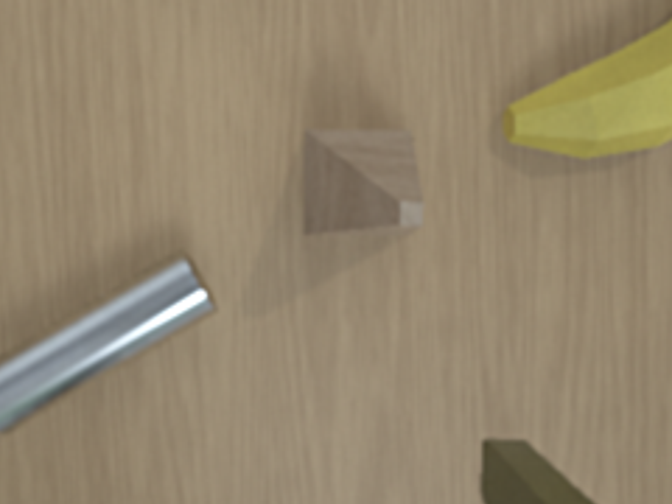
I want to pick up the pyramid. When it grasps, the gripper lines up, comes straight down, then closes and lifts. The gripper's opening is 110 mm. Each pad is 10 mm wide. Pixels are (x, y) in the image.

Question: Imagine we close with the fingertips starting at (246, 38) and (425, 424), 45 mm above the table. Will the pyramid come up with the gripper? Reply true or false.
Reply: false
